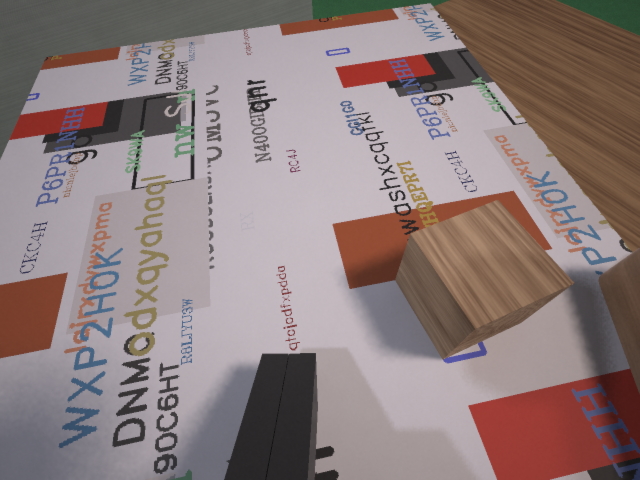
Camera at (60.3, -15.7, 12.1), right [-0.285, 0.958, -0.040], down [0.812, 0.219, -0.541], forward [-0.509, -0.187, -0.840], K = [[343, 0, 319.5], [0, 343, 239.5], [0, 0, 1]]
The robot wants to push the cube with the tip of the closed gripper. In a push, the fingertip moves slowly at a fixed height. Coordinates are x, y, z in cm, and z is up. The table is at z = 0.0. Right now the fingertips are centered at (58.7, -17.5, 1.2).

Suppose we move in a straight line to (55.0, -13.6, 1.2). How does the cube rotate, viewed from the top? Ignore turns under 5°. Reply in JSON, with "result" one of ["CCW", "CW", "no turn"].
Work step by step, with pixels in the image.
The push goes from (290, 380) to (437, 303).
In the image, it goes mostly right.
The center of mass is at (469, 281). Projected to the push's height, it's at (465, 286).
The push's line passes through the center of mass.
Pushing right, through the center of mass, slides it with almost no turn.
Answer: {"result": "no turn"}
